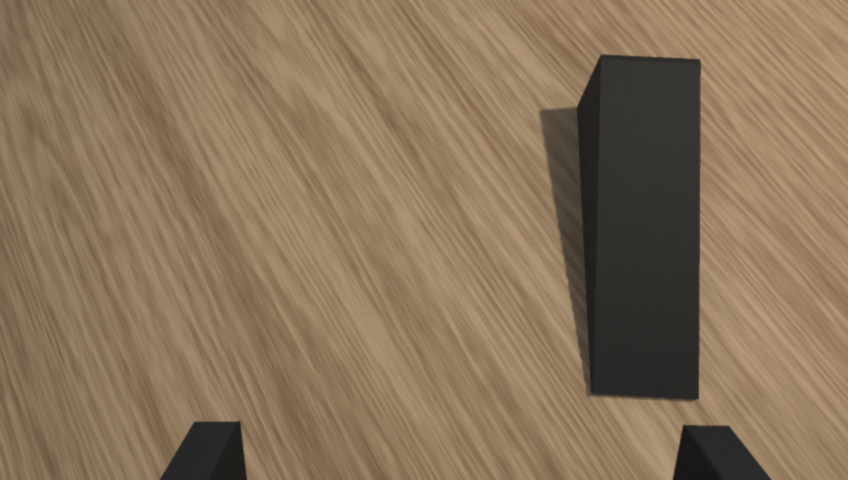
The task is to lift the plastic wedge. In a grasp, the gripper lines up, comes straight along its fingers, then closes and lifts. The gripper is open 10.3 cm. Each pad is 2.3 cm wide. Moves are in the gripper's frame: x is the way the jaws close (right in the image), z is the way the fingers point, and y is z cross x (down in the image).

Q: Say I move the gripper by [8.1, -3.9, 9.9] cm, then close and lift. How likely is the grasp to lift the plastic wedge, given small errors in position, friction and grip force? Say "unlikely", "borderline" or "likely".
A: likely
